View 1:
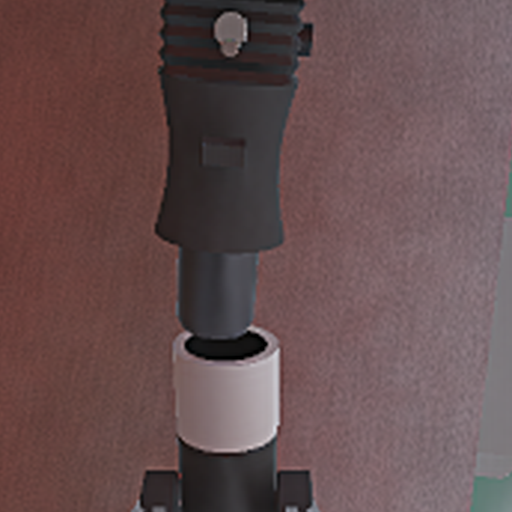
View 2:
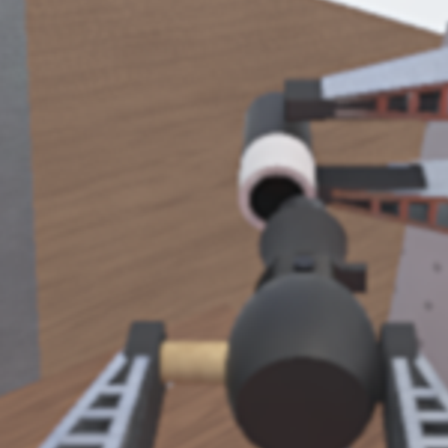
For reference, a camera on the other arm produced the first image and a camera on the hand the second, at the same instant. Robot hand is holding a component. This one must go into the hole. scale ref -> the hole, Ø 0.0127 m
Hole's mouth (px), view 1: [225, 344]
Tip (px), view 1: [214, 326]
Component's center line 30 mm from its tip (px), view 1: [227, 102]
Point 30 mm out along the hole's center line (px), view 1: [221, 135]
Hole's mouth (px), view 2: [277, 199]
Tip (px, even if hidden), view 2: [303, 217]
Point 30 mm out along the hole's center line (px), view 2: [276, 277]
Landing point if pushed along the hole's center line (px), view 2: [303, 205]
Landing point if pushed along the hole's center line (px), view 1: [215, 359]
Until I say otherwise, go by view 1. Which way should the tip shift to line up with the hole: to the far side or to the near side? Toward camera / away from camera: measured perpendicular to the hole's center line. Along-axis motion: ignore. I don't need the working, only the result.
Far side
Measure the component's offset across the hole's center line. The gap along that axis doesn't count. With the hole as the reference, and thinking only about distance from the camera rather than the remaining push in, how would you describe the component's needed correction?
Further from the camera
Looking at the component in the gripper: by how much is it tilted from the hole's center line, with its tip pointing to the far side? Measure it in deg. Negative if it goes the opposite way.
-1
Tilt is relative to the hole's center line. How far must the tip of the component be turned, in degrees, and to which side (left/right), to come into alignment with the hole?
5 degrees, right
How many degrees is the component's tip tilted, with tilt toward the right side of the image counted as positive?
-5°
